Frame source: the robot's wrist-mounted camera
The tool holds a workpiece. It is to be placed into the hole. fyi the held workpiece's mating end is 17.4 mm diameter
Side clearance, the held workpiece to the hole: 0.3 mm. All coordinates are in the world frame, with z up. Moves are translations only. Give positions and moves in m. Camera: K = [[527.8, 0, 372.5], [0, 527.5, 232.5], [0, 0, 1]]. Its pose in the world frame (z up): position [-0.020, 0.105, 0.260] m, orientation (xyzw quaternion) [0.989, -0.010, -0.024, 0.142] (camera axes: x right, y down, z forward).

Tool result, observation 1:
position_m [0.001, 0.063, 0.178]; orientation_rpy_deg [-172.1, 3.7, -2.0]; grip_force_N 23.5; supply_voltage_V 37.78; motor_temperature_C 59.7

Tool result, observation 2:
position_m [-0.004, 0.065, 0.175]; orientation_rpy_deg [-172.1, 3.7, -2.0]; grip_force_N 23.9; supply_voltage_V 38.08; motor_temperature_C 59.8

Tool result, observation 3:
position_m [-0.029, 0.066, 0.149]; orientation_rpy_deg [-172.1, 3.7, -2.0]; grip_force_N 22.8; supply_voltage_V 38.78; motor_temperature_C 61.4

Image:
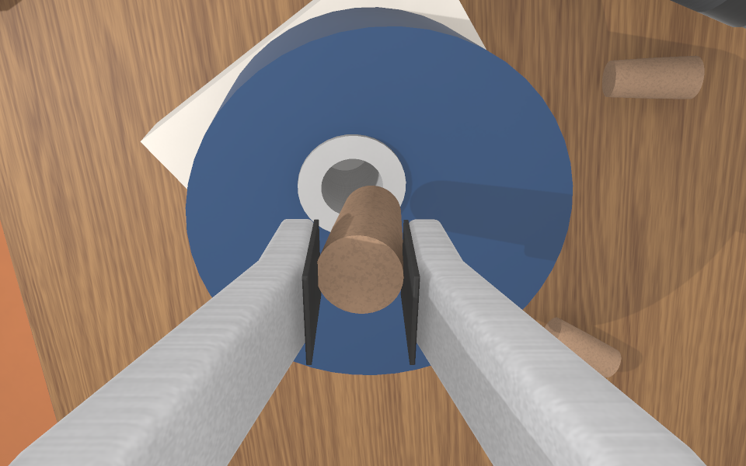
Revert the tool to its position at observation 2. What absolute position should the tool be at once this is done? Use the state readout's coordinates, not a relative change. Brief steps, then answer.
Now at [-0.029, 0.066, 0.149]
Move by [0.025, -0.001, 0.026]
x: -0.029 + 0.025 = -0.004
y: 0.066 - 0.001 = 0.065
z: 0.149 + 0.026 = 0.175
Answer: [-0.004, 0.065, 0.175]
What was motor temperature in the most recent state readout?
61.4 C
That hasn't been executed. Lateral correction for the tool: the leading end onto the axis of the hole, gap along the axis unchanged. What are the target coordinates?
[-0.033, 0.068, 0.150]
